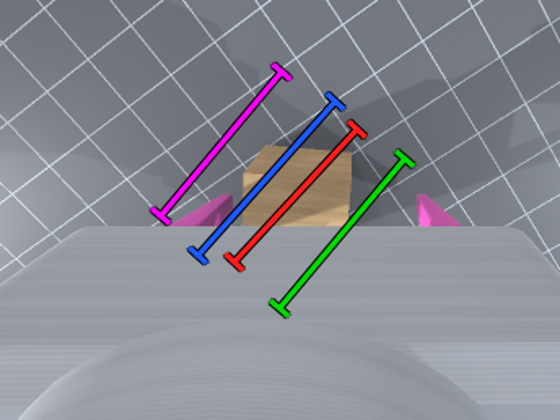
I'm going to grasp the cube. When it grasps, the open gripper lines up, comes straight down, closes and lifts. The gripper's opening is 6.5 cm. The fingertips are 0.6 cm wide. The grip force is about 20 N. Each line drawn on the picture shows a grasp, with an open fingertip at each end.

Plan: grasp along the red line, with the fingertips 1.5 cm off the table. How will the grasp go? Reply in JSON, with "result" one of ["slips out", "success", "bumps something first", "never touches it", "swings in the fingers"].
{"result": "success"}
